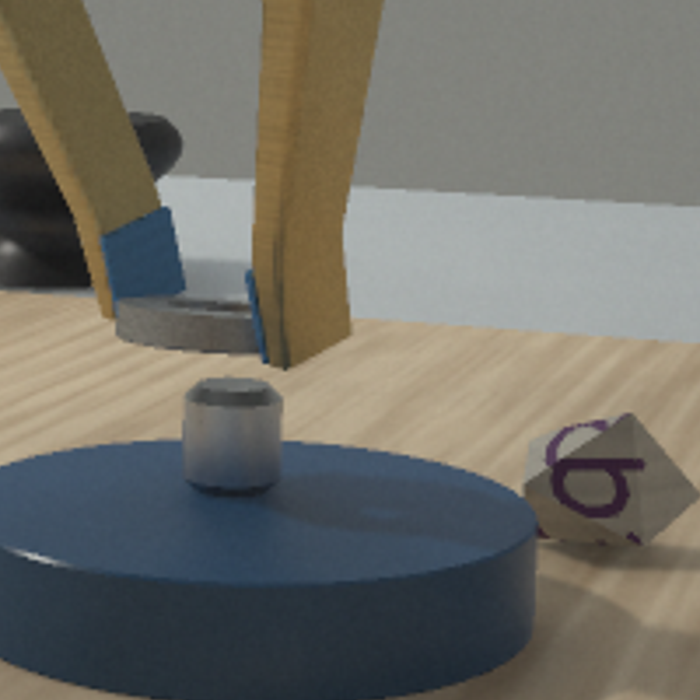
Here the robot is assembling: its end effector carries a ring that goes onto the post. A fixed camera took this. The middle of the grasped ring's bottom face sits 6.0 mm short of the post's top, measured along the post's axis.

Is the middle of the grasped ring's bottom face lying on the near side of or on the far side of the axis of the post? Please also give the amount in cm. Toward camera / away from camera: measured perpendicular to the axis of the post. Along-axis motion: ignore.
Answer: Can't tell exactly from this view: somewhere between 0.7 cm to the near side and 0.5 cm to the far side. I'd look again from closer, or from another side.
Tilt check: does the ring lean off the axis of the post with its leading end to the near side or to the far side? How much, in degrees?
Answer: Near side, 4 degrees
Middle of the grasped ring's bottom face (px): (220, 342)
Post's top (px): (233, 384)
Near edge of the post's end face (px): (233, 391)
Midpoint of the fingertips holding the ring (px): (222, 324)
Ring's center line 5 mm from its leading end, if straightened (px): (221, 310)
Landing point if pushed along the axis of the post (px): (220, 381)
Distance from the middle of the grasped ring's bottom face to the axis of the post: 0.3 cm
